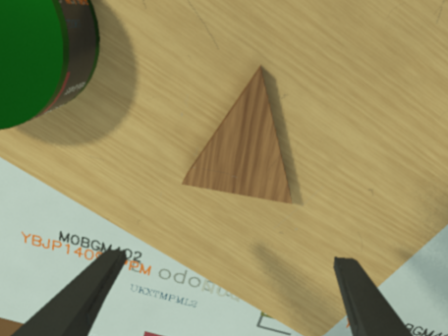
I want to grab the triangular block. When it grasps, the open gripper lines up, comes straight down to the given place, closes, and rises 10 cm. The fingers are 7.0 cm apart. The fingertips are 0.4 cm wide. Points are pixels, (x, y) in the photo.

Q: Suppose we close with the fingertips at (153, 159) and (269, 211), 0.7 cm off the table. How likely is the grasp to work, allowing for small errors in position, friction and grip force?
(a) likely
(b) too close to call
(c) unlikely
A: b
